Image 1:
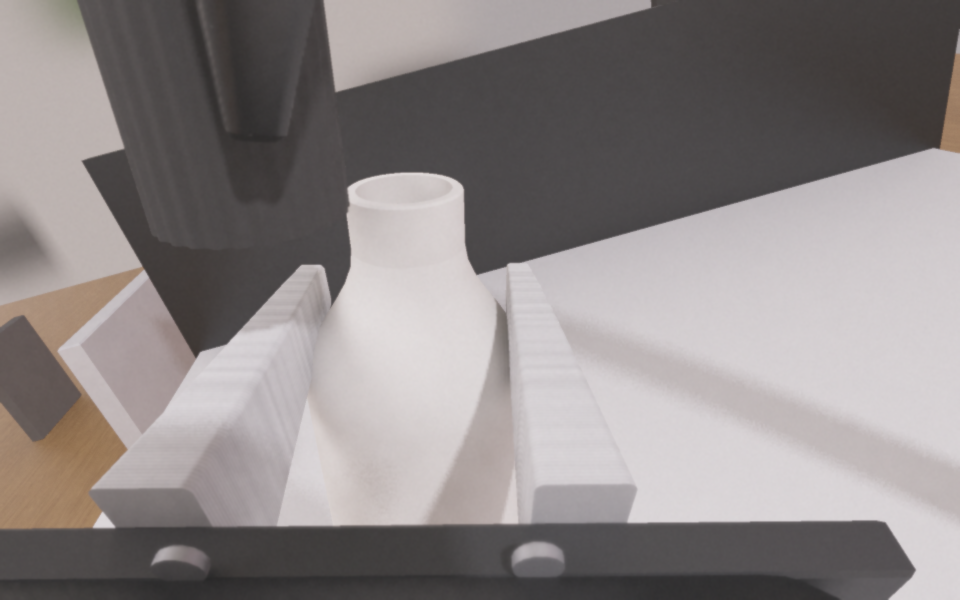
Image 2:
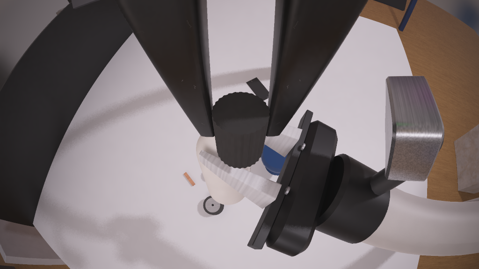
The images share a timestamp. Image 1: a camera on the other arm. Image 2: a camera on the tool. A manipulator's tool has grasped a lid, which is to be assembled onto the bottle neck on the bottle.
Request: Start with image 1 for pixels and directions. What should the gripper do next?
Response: Shift the lid 20.7 mm right and 14.9 mm away from the camera. Then slide it straight on.
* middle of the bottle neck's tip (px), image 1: (404, 188)
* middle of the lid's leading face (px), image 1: (255, 213)
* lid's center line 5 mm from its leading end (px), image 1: (246, 173)
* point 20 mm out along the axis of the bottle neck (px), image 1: (393, 50)
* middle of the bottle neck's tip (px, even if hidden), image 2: (221, 117)
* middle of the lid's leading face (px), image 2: (239, 148)
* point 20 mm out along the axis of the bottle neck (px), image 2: (219, 91)
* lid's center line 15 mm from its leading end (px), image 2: (240, 130)
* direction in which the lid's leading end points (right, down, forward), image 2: [-0.01, 0.61, 0.79]
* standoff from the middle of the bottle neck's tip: 2.9 mm
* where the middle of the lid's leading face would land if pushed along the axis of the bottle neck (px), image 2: (239, 151)
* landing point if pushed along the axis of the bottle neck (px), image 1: (260, 234)
